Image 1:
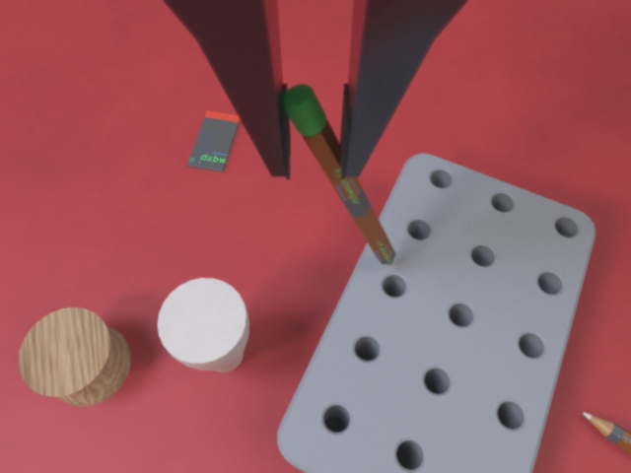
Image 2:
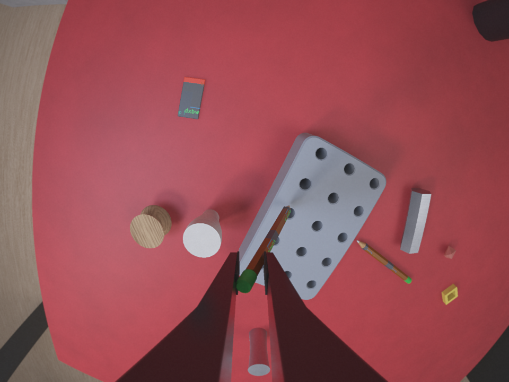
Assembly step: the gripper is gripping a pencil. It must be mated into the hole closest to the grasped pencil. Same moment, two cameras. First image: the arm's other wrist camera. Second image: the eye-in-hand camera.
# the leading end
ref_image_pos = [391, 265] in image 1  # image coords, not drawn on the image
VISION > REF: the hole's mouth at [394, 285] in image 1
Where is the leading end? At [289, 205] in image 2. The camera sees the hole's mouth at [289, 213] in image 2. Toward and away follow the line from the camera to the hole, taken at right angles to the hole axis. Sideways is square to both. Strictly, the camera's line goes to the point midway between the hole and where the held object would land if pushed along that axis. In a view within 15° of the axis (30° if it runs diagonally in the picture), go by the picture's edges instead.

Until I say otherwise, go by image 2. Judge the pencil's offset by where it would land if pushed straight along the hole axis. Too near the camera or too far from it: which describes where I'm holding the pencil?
Too near the camera.
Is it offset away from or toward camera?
Toward
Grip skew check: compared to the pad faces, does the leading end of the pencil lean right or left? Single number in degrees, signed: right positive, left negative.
18.6
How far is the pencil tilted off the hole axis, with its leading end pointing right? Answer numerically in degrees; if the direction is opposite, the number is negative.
17.8
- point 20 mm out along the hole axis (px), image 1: [401, 267]
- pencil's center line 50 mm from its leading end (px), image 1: [364, 216]
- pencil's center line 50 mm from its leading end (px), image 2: [275, 230]
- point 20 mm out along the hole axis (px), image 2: [292, 222]
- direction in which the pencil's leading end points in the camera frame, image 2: [0.32, -0.31, 0.90]
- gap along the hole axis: 2.1 mm
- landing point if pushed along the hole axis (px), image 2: [288, 204]
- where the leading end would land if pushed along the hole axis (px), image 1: [391, 267]
